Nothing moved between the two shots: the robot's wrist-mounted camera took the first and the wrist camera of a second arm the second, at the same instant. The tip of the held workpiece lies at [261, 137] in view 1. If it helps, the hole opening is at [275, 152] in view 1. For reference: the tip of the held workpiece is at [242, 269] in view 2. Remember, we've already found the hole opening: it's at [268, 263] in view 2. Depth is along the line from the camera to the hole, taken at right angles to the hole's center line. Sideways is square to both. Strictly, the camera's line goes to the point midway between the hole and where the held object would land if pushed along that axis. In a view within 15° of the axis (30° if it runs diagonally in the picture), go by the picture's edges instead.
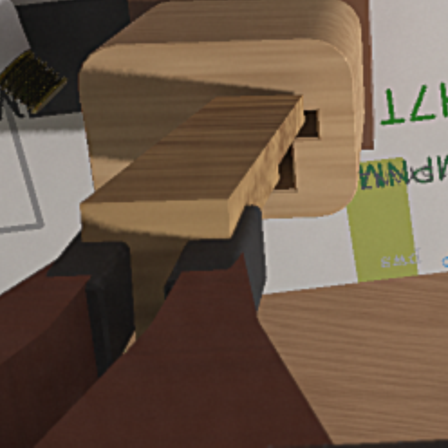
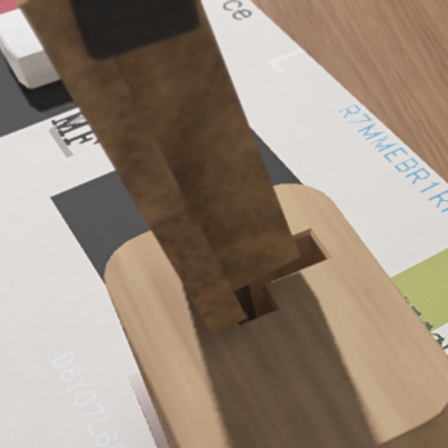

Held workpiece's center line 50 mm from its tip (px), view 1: [196, 222]
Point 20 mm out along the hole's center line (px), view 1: [260, 194]
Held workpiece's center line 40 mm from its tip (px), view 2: [161, 102]
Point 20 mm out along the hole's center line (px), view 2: [254, 182]
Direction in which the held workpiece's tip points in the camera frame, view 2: [0.16, 0.55, 0.82]
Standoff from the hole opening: 3.6 mm
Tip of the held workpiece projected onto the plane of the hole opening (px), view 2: [245, 282]
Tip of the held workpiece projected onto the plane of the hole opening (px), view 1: [264, 131]
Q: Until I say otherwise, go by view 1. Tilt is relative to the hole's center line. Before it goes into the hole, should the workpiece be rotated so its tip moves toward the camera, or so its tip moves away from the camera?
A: It should be rotated so its tip moves toward the camera.
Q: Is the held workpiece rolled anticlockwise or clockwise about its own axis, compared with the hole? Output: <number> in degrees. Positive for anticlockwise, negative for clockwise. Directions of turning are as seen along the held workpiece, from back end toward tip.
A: 0
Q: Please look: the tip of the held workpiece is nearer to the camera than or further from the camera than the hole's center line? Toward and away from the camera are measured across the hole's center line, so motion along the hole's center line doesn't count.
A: Nearer
